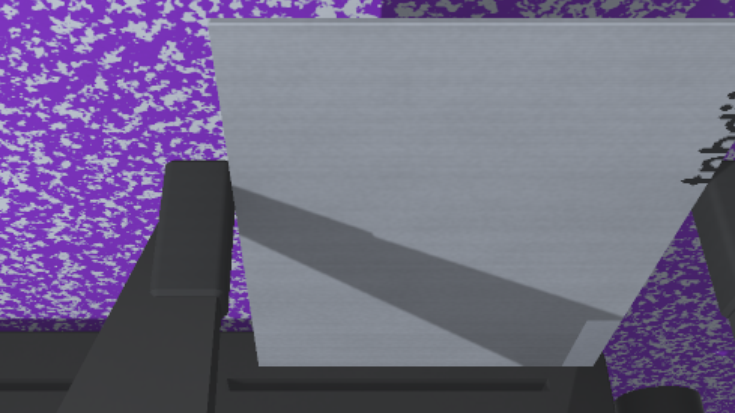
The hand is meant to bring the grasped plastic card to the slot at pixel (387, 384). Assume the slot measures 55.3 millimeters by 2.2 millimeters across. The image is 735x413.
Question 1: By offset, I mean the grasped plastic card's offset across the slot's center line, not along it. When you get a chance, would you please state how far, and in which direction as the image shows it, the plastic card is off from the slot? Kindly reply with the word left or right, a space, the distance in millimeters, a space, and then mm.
right 5.4 mm
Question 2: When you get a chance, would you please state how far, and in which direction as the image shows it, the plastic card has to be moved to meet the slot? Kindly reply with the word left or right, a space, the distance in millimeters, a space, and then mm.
left 5.4 mm
